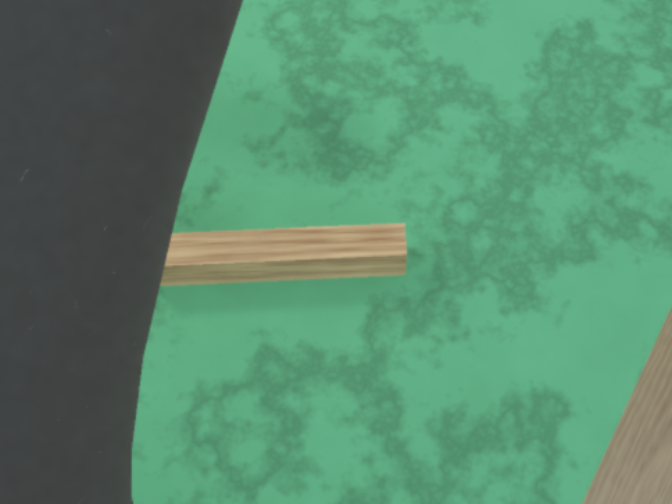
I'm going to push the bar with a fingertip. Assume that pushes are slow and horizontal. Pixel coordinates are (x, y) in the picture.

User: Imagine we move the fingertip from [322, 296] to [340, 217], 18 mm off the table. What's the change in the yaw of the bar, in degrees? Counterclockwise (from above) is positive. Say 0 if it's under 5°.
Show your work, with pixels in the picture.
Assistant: In the picture, it goes mostly up.
The center of mass is at [278, 255].
The push's line passes right of the center of mass.
Pushing up, right of the center of mass, turns it counterclockwise.
Answer: 30
